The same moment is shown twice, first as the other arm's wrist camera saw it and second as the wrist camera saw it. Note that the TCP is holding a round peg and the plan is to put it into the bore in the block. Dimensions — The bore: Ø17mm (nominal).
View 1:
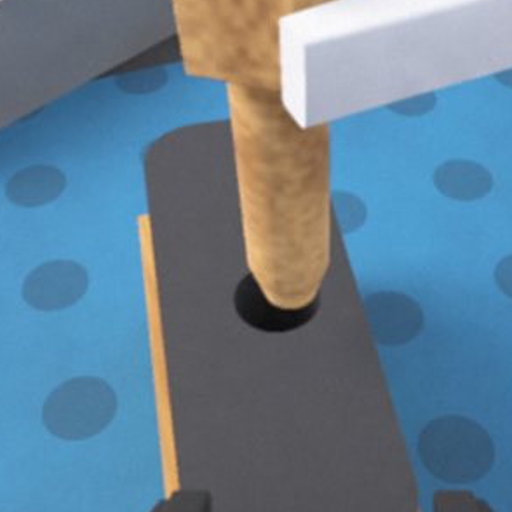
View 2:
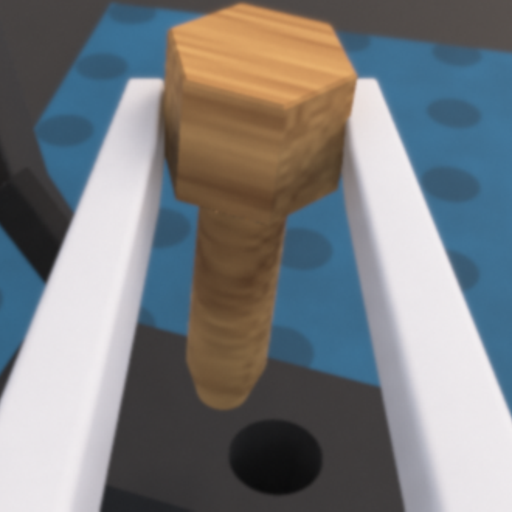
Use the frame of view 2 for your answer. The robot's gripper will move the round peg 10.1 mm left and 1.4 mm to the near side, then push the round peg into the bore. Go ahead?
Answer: No. That move goes the wrong way. Tilt the round peg's back end 2.8 deg left, pivoting on its bottom. Move the round peg 10.1 mm right and 1.4 mm to the near side. Then slide it straight in.
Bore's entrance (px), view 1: [277, 297]
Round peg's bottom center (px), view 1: [290, 288]
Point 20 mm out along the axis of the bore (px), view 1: [272, 226]
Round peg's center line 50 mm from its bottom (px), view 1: [274, 19]
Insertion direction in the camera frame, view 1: [0.00, 0.59, 0.80]
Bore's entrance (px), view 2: [275, 456]
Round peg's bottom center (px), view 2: [222, 389]
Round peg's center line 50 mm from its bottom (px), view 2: [249, 157]
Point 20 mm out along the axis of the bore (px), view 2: [282, 377]
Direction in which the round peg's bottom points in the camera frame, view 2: [-0.09, 0.81, 0.58]
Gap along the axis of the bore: 14.6 mm
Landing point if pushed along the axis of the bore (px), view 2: [219, 446]
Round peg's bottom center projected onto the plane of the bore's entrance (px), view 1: [293, 337]
